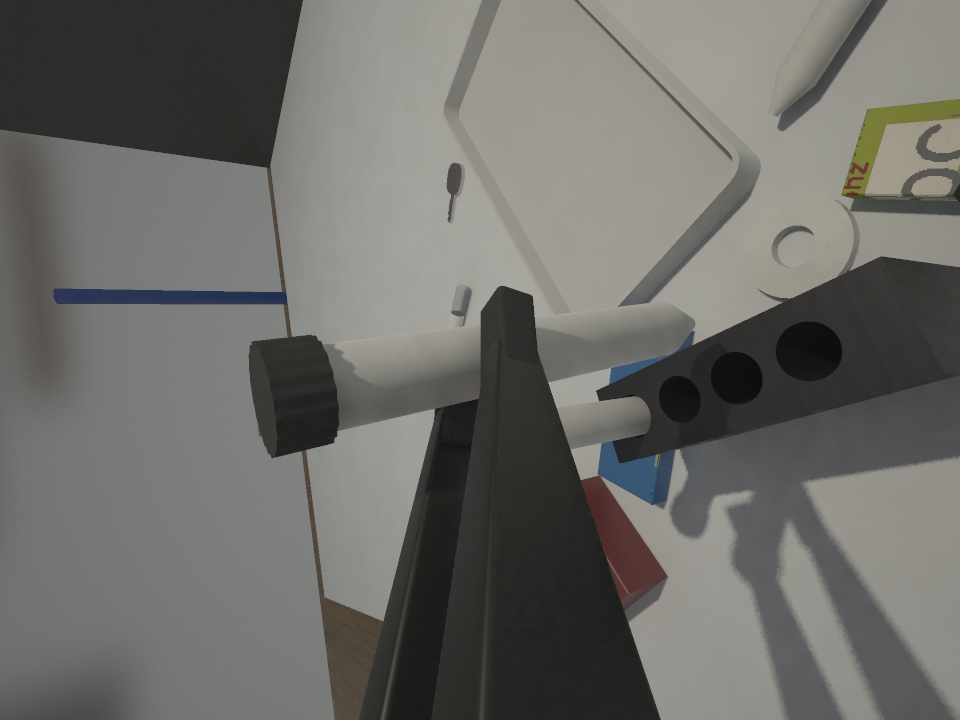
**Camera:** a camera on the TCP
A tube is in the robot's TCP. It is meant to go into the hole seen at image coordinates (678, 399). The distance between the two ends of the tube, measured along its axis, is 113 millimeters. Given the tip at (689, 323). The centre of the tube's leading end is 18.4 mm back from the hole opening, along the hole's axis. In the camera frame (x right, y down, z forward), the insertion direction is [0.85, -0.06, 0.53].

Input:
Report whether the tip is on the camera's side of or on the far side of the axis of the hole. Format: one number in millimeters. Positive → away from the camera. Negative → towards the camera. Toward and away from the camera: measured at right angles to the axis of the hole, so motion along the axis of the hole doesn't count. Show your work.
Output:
Tip at (689, 323), hole at (678, 399)
Gap along the axis ≈ 18.4 mm
Pushed straight in, it lands at (727, 322)
Its miss has a component of 57.0 px towards the camera
Scale that way ≈ 2.87 px/mm
Offset = 57.0 / 2.87 = 19.9 mm
Answer: -19.9
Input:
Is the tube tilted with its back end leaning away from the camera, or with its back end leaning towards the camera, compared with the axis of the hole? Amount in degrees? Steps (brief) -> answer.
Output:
Tip at (689, 323)
50 mm back along its center line: (561, 346)
If it were straight, that would be at (554, 327)
The difference has a component of 4.4 px towards the camera
At about 2.96 px/mm, that's 4.4 / 2.96 = 1.5 mm
Its back end leans asin(1.5 / 50) = 2° that way, so its tip points away from the camera
Answer: Towards, 2 degrees
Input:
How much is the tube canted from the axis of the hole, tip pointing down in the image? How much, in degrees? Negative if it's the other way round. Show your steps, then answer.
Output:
Tip at (689, 323)
50 mm back along its center line: (561, 346)
If it were straight, that would be at (554, 327)
The difference has a component of 20.3 px down in the image
At about 4.4 px/mm, that's 20.3 / 4.4 = 4.6 mm
Its back end leans asin(4.6 / 50) = 5° that way, so its tip points up in the image
Answer: -5
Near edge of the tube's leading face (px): (695, 322)
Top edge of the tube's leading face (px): (688, 317)
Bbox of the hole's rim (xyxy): [658, 375, 700, 422]
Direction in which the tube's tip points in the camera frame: [0.82, -0.15, 0.55]
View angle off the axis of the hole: 36 degrees
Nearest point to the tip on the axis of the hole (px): (642, 405)
